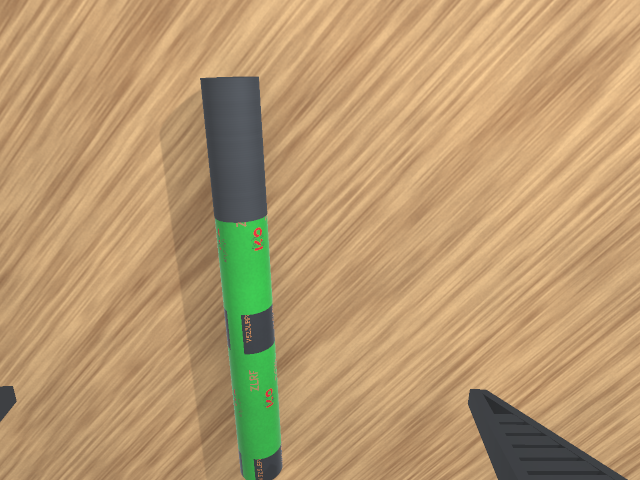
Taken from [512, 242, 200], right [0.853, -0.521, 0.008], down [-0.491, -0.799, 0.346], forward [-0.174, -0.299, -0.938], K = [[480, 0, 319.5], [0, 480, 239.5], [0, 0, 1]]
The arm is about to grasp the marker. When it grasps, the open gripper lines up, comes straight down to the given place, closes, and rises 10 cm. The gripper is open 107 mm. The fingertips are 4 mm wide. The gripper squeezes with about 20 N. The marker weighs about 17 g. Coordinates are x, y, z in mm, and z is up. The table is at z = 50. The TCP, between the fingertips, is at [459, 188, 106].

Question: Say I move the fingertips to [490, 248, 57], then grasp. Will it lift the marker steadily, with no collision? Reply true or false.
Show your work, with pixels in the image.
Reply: Open fingertips: [46, 82] and [425, 87]
Their height above the table: 7 mm
Way in: clear.
The fingers overlap it by 9 mm from their tips.
Width at the pads: 15 mm
Once gripped, the pads press on it head-on.
Weight: about 17 g
Center of mass: [248, 300], 68 mm horizontally from the middle of where it's gripped
The pads can hold that.
Answer: true

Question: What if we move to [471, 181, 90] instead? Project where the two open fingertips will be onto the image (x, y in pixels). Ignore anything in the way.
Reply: [101, 354] and [503, 357]
